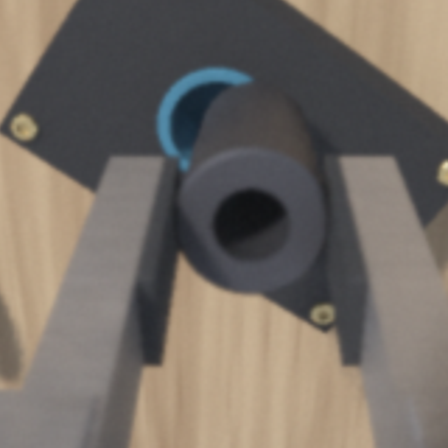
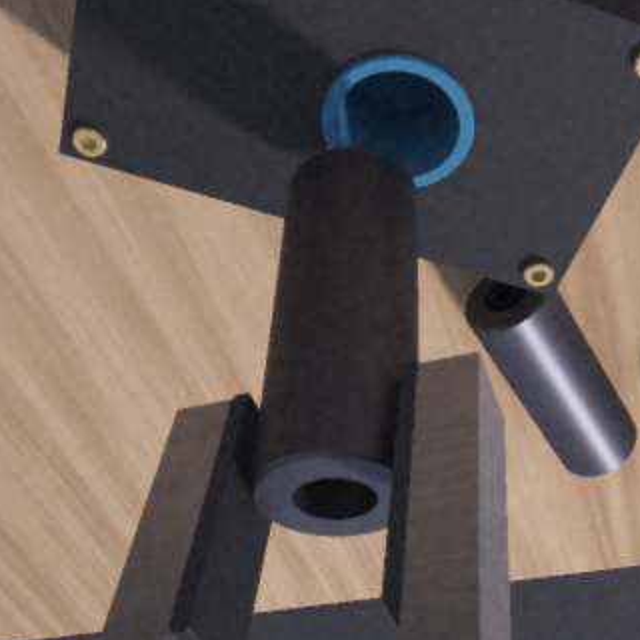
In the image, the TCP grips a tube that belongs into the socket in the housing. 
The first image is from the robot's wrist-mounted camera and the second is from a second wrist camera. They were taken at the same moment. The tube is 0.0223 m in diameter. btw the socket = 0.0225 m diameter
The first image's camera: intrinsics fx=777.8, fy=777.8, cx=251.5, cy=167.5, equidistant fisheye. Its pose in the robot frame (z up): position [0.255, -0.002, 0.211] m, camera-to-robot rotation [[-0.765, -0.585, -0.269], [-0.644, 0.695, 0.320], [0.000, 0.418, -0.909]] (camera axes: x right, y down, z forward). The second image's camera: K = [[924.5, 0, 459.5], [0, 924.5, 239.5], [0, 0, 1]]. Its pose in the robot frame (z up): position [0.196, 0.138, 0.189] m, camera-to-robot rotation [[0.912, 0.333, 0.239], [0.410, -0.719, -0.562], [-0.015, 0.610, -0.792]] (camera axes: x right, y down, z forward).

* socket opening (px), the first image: [217, 127]
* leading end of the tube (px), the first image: [254, 132]
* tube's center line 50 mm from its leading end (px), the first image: [251, 208]
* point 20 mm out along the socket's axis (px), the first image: [213, 163]
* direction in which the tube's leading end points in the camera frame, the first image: [0.01, -0.27, 0.96]
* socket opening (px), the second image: [397, 126]
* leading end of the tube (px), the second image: [353, 196]
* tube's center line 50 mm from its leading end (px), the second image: [338, 448]
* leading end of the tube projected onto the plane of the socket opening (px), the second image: [360, 155]
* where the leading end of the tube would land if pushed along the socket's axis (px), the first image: [254, 111]

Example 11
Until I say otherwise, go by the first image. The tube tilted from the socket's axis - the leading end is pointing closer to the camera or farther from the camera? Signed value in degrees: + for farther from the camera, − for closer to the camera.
9

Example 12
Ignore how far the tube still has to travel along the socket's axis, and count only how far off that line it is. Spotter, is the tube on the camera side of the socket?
Yes

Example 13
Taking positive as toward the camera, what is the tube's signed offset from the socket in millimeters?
+4.5 mm

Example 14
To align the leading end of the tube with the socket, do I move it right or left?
left

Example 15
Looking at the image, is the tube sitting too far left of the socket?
No

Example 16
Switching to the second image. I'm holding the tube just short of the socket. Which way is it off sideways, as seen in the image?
Left.

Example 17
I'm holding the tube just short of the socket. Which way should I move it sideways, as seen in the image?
Right.
